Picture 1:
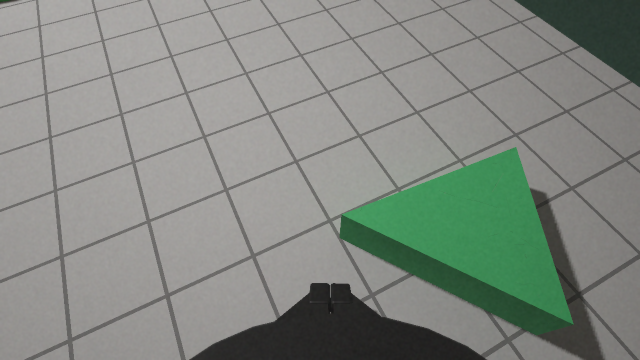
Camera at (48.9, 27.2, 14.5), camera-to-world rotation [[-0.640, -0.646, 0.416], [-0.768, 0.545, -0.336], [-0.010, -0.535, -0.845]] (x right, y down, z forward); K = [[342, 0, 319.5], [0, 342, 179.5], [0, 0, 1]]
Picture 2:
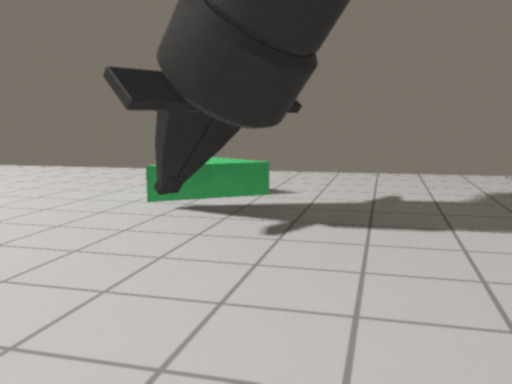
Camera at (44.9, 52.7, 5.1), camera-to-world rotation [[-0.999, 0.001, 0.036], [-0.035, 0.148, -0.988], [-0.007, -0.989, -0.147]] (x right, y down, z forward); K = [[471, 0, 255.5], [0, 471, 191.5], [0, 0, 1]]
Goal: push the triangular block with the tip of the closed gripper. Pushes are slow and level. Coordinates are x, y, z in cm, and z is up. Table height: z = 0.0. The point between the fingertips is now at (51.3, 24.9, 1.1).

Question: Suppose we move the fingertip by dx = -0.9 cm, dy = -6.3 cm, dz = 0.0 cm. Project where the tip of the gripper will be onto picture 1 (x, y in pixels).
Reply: (452, 212)

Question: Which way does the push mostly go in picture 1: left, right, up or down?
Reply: right

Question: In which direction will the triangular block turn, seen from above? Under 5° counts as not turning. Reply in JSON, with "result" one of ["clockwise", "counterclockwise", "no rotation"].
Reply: {"result": "clockwise"}
